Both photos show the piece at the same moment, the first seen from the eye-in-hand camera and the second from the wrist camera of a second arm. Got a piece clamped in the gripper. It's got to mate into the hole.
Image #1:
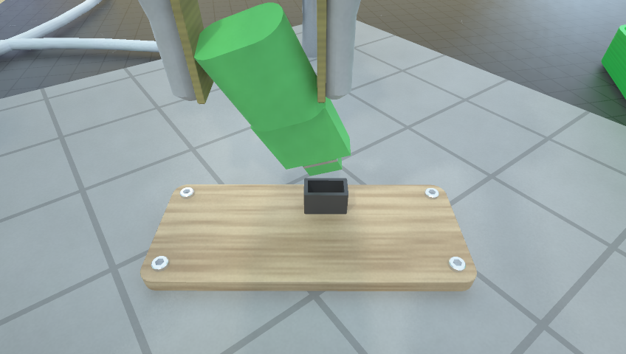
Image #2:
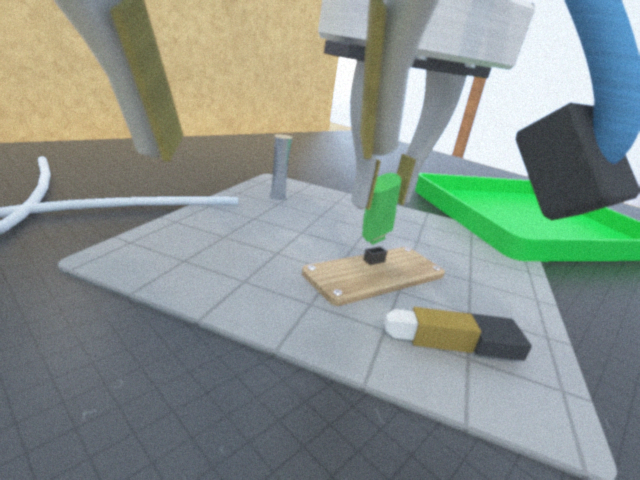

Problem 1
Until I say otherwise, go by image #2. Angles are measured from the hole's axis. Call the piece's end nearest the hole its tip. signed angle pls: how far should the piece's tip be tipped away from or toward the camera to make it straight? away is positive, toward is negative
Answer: -27.7°

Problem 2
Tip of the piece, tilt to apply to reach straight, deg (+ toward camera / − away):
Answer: 27.7°

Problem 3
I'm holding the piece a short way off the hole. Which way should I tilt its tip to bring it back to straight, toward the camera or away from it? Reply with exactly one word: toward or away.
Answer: toward

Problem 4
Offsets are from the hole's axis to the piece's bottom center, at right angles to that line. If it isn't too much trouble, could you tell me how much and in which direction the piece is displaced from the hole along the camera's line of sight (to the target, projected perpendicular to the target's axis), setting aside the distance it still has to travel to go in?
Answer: 1 mm away from the camera

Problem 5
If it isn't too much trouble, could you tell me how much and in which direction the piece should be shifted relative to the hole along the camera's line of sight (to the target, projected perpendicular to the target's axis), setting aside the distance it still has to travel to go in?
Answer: 1 mm toward the camera

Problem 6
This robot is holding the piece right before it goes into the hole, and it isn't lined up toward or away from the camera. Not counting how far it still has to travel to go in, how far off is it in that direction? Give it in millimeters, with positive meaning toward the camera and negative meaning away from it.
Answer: -1 mm

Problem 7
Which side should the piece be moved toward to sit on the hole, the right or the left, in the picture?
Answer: right

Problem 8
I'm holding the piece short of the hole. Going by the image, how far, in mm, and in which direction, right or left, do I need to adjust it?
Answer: 1 mm, right

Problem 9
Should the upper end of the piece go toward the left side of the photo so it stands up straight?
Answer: No

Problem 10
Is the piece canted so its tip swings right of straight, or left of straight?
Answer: Right
